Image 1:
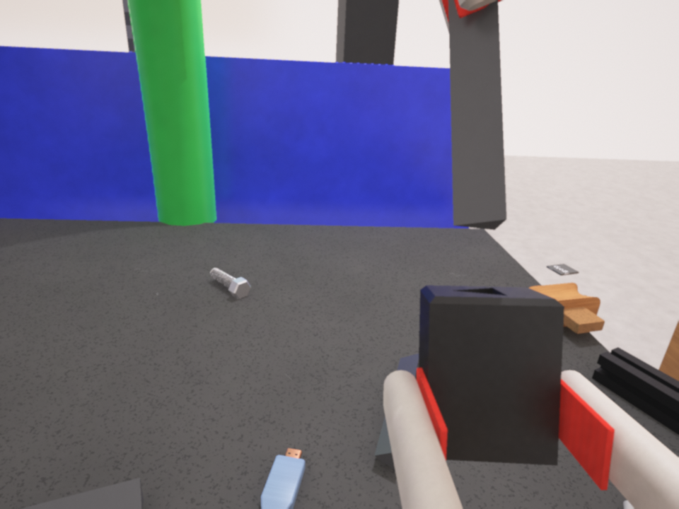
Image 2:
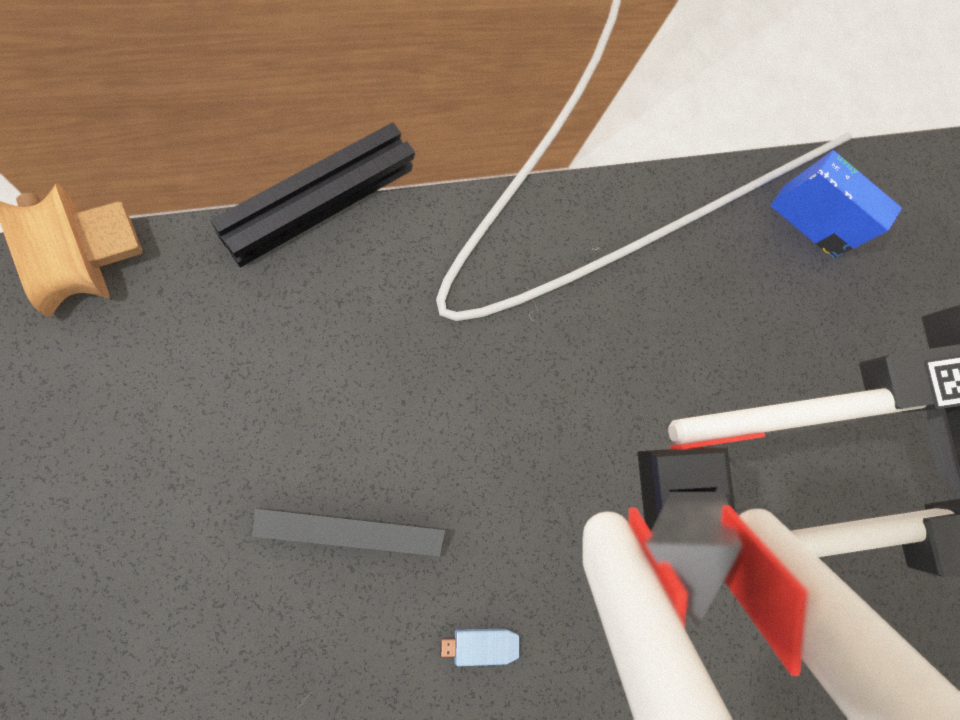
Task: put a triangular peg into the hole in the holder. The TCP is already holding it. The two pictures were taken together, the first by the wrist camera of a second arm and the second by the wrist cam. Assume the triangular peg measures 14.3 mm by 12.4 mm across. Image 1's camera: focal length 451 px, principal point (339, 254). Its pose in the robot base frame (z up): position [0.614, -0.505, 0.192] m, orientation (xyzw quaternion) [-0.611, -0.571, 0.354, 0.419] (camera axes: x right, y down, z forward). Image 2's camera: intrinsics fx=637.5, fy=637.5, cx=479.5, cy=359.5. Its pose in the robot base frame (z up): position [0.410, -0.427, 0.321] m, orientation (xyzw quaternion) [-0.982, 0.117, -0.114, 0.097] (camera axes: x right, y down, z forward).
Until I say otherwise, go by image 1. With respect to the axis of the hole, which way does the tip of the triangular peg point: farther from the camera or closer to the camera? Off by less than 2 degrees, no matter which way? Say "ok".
Closer
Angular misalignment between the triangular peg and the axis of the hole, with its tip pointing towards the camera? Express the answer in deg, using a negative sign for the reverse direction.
11
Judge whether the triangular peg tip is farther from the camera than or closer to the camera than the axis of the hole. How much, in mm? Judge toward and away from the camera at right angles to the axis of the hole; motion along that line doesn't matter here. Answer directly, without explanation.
Farther, 2.4 mm
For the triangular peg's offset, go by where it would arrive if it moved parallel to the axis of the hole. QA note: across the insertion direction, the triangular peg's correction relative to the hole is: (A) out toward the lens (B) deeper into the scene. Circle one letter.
A
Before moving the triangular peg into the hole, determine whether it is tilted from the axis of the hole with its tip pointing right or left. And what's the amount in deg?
Right, 3 degrees
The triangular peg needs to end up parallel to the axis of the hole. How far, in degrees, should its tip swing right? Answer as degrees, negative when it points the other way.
-3
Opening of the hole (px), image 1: (483, 291)
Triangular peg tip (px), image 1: (484, 225)
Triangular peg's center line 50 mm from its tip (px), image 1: (479, 53)
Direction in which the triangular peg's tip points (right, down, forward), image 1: [-0.01, 0.99, -0.14]
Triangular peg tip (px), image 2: (698, 506)
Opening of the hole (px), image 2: (694, 502)
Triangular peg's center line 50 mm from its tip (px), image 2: (696, 535)
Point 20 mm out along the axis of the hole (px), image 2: (708, 508)
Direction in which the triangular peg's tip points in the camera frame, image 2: [0.33, 0.10, 0.94]
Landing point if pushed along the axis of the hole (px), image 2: (686, 501)
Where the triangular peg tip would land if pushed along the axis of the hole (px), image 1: (482, 289)
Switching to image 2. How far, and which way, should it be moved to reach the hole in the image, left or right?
2.4 mm right
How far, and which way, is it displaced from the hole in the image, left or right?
2.4 mm left
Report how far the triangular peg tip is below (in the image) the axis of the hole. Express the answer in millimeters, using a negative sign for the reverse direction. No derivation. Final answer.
-0.2
